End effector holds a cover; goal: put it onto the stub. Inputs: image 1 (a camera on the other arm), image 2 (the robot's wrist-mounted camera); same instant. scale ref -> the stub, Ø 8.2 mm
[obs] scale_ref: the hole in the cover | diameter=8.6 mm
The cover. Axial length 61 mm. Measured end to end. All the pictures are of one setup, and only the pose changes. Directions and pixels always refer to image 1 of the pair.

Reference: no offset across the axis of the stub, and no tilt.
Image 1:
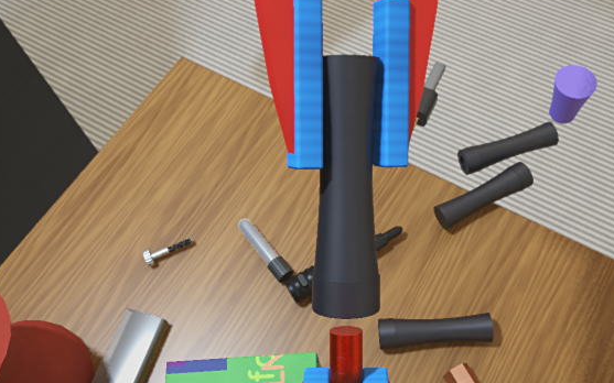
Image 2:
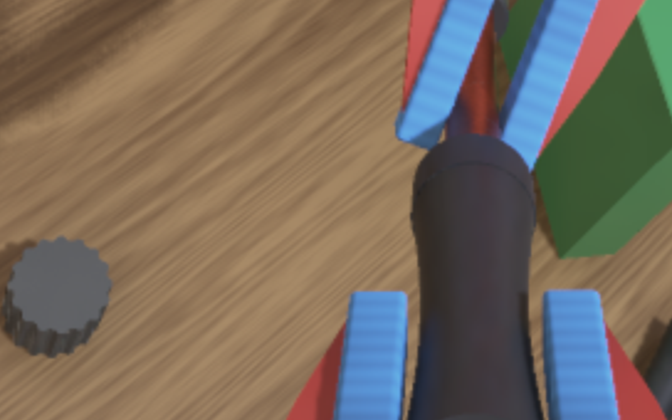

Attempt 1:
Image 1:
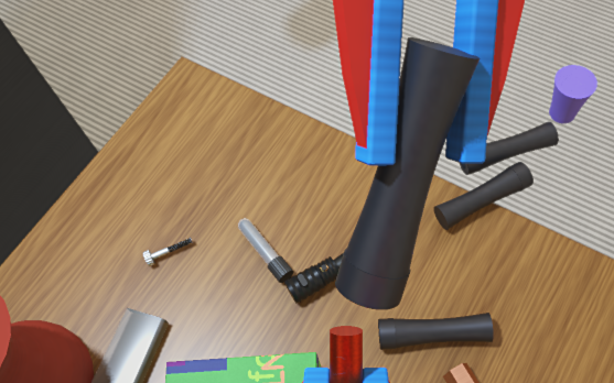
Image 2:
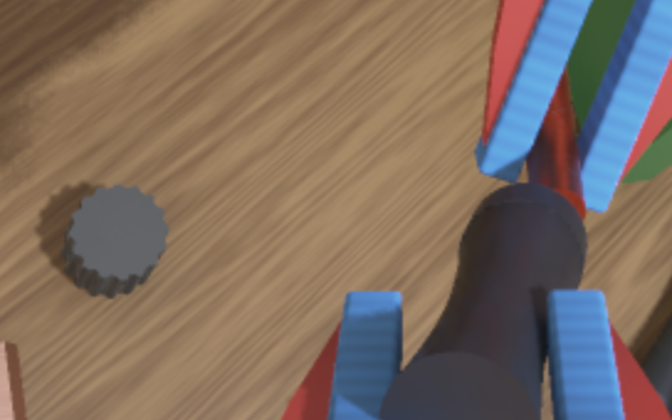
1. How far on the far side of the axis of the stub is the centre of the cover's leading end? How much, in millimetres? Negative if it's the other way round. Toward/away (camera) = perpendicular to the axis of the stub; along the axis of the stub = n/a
0

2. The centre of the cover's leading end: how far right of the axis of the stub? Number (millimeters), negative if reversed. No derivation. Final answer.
5

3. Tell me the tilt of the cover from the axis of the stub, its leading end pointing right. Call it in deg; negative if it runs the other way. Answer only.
-15

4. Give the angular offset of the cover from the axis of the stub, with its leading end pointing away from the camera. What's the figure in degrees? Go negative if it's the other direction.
14
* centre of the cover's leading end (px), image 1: [367, 291]
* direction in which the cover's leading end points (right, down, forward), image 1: [-0.26, 0.91, 0.33]
